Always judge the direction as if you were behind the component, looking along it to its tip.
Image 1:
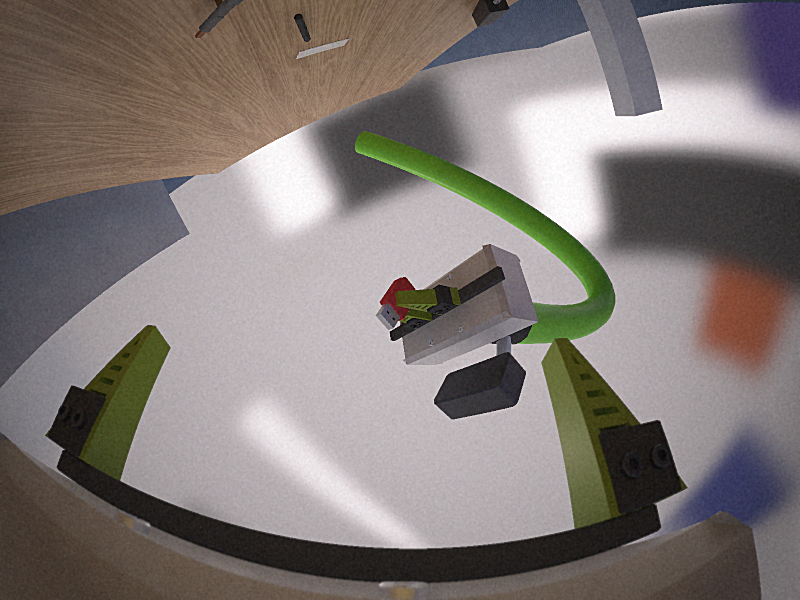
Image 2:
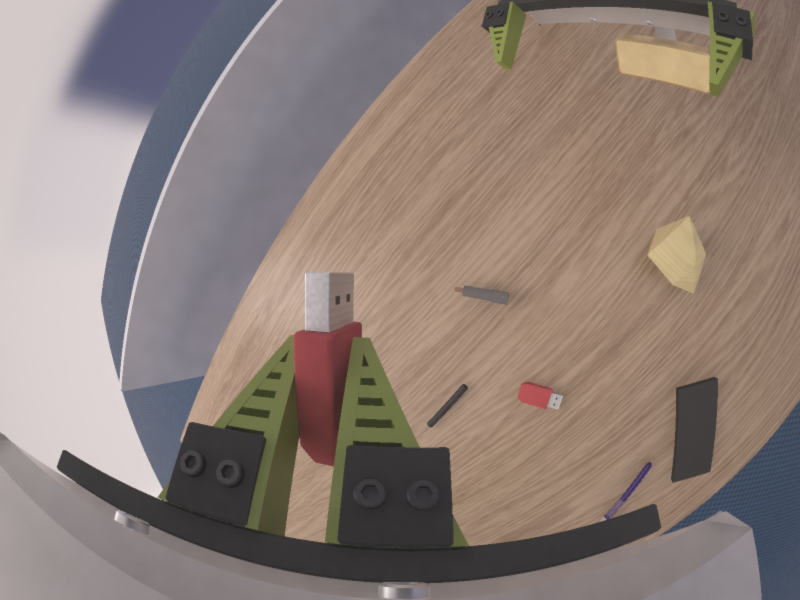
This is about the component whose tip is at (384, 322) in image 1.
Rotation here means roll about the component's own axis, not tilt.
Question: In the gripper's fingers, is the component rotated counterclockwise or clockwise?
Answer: counterclockwise
